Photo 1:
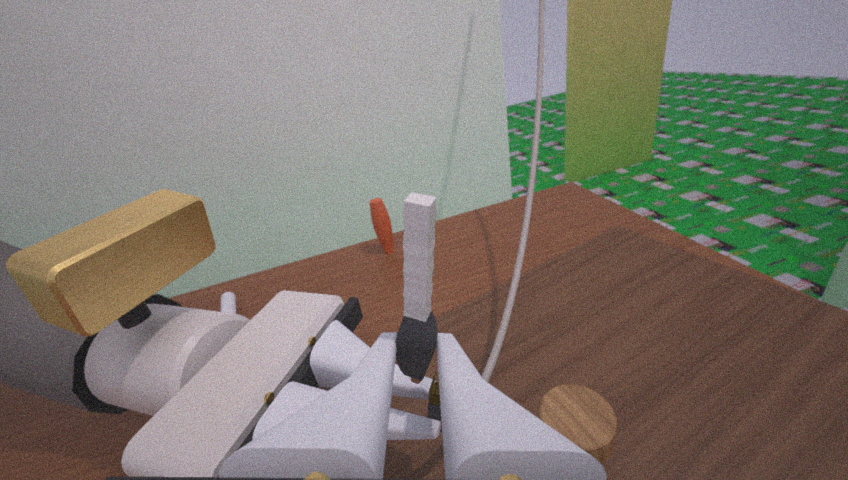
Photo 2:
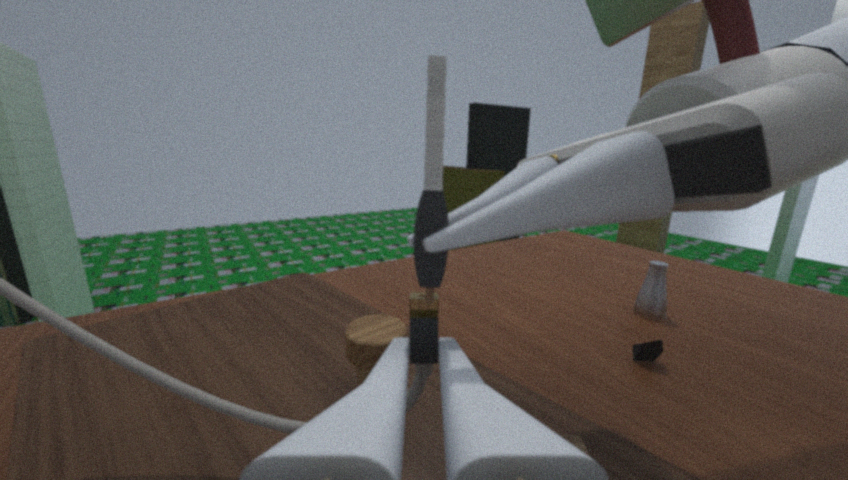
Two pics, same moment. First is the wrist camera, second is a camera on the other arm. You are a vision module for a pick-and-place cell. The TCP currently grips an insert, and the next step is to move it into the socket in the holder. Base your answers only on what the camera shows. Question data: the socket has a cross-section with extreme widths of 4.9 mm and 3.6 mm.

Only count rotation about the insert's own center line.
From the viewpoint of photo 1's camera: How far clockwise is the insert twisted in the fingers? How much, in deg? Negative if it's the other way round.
20.1
